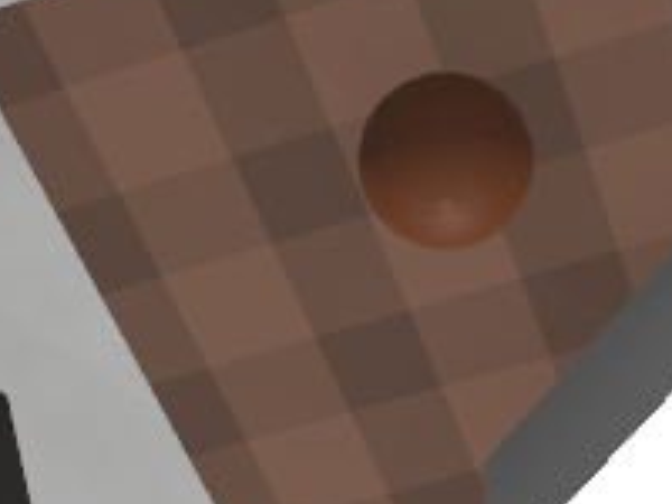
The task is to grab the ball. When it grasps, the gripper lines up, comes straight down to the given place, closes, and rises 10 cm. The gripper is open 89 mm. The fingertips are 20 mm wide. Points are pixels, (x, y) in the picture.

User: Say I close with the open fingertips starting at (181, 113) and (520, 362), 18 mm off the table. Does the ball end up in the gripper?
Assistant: No
